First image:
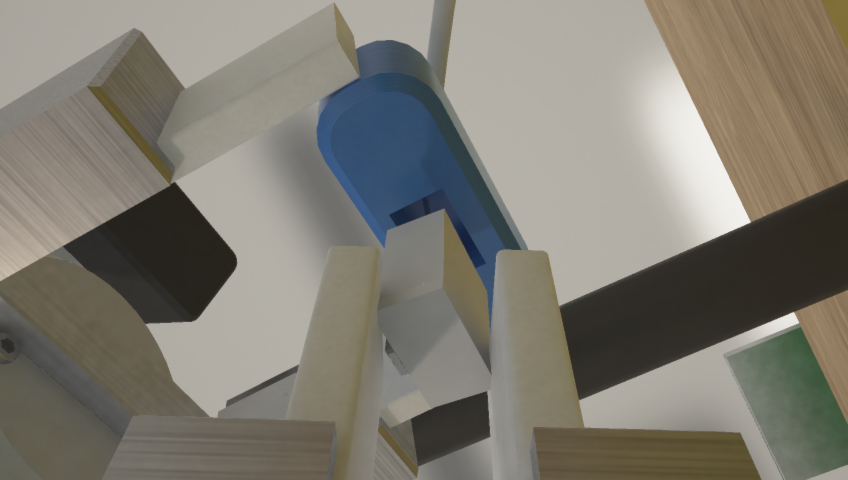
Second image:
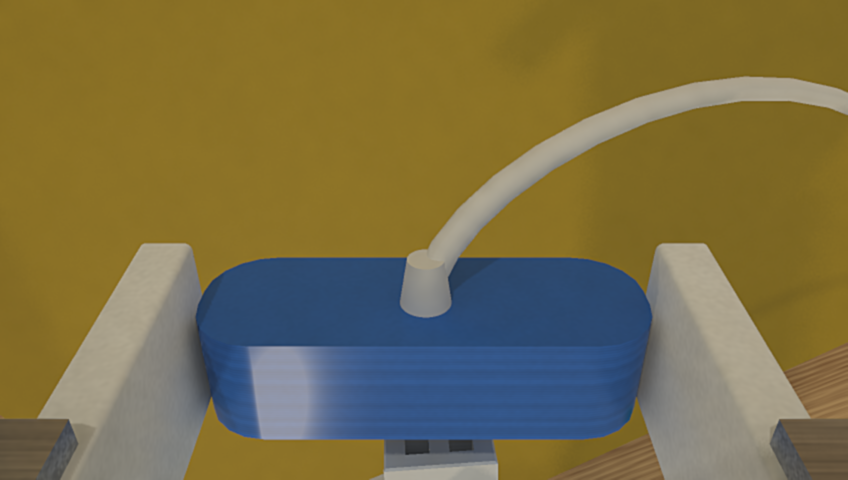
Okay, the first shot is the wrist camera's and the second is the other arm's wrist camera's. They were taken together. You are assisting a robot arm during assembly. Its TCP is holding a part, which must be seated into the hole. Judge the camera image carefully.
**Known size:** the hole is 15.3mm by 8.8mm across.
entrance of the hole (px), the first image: (438, 239)
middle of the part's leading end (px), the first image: (438, 260)
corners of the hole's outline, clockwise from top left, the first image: (388, 214), (442, 188), (486, 263), (435, 286)
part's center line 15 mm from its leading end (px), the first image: (436, 330)
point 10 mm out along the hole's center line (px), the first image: (446, 278)
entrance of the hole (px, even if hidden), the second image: (425, 401)
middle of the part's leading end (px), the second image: (438, 444)
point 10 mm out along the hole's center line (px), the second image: (425, 455)
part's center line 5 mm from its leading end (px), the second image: (440, 472)
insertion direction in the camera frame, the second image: [0.00, -0.86, -0.51]
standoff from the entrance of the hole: 7.7 mm
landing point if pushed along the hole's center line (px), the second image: (439, 402)
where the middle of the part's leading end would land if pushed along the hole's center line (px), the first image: (432, 231)
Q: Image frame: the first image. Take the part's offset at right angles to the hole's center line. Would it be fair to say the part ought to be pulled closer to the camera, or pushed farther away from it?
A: pushed
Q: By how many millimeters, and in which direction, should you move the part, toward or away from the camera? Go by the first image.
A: 1.7 mm away from the camera
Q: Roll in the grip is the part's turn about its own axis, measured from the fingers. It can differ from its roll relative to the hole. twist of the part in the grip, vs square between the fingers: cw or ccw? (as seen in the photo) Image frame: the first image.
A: ccw
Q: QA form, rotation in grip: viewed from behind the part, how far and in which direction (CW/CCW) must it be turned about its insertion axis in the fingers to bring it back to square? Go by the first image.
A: 25.4° CW
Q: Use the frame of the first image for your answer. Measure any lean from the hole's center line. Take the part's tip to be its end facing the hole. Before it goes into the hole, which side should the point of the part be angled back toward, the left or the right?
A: It should be angled back toward the left.
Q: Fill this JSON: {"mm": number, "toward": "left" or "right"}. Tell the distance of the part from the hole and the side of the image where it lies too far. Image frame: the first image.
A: {"mm": 0.6, "toward": "left"}
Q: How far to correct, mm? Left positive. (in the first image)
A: -0.6 mm
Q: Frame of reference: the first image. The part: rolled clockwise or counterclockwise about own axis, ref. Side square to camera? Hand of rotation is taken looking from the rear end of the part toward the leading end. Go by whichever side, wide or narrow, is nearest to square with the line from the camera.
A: counterclockwise
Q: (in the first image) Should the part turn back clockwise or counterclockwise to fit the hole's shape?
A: counterclockwise
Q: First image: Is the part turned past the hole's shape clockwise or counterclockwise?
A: clockwise
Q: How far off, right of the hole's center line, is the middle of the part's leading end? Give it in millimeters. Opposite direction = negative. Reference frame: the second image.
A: +1.8
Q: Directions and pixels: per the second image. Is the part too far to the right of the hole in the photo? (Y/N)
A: Y
